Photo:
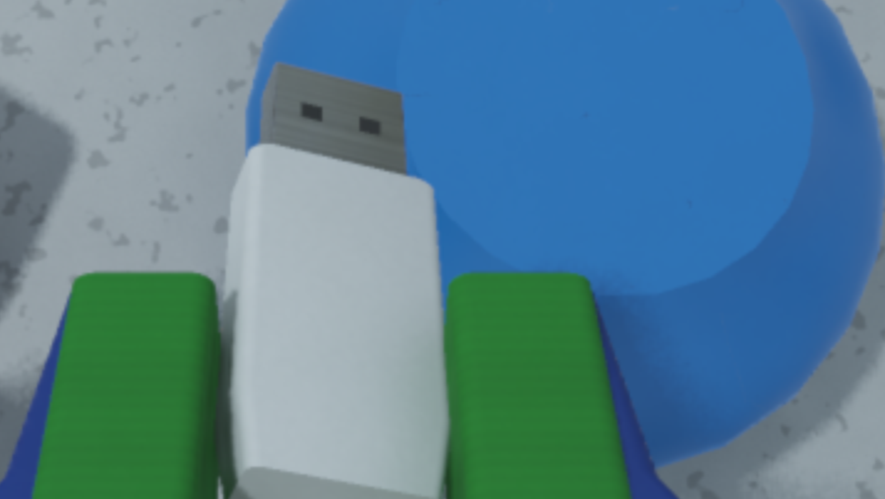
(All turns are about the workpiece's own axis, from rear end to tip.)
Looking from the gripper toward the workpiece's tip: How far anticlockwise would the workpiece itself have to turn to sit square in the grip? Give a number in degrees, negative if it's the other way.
18.4
